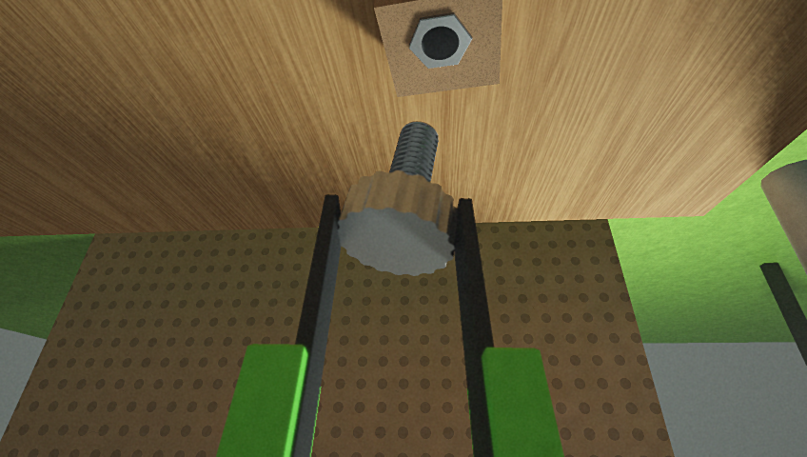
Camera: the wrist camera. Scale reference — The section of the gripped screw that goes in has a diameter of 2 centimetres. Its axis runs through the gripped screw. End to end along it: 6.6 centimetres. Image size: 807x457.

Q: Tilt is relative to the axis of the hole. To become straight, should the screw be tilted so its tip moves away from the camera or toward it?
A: It should be tilted so its tip moves toward the camera.
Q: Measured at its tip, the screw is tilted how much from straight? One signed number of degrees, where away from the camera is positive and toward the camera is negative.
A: +8°
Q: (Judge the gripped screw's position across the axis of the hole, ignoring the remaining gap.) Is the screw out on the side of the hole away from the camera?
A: Yes
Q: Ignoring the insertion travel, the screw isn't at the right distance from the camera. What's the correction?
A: Bring it closer to the camera.
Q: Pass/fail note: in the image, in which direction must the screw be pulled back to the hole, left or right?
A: Right
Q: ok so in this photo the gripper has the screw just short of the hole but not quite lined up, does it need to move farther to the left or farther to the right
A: farther to the right
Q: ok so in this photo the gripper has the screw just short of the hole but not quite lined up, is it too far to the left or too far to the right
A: too far to the left
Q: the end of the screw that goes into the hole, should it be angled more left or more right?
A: left
